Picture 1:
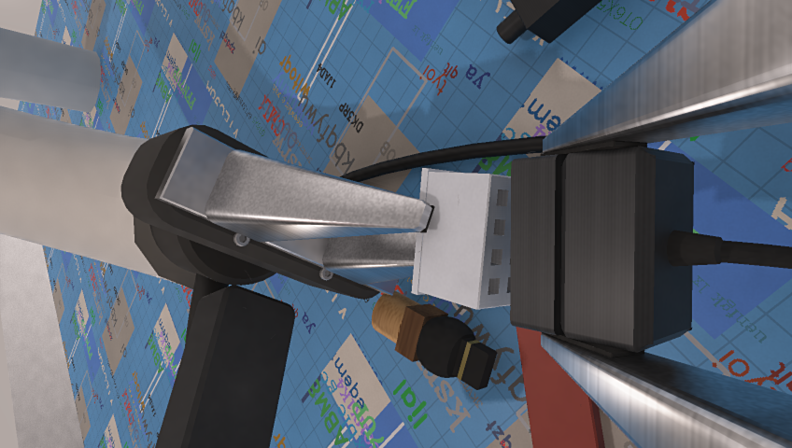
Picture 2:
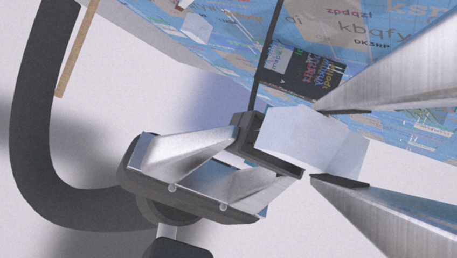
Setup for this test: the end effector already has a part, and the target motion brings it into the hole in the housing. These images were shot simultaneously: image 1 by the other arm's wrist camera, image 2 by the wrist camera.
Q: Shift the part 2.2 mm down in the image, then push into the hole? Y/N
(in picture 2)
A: No. Swing the part's tail end 5° closer to the camera, pivoting on its leading end. Turn it 2° clockwise, as seen from its tail end. Then make that move, and push it straight in.

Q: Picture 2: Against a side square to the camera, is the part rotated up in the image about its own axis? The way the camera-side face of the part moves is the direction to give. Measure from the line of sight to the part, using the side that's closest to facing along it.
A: Yes

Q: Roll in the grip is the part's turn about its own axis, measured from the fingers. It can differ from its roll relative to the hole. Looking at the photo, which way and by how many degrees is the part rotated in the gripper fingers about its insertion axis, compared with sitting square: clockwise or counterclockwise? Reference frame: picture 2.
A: clockwise, 21°
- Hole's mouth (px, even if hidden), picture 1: (540, 241)
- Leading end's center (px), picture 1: (507, 242)
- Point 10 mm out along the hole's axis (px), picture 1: (498, 239)
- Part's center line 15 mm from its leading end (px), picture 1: (455, 233)
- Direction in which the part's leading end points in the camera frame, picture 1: [0.63, 0.10, -0.77]
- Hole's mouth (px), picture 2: (278, 145)
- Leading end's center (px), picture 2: (291, 141)
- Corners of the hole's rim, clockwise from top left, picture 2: (255, 113), (312, 141), (299, 176), (240, 150)
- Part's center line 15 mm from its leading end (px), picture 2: (319, 145)
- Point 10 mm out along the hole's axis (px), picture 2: (291, 147)
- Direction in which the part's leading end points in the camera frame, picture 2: [-0.39, -0.04, 0.92]
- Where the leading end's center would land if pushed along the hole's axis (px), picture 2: (278, 140)
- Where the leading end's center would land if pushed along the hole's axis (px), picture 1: (546, 244)

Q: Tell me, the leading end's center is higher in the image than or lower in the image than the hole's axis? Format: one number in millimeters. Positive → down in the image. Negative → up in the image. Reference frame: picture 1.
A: 0.6

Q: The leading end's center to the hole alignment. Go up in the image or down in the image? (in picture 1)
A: Up
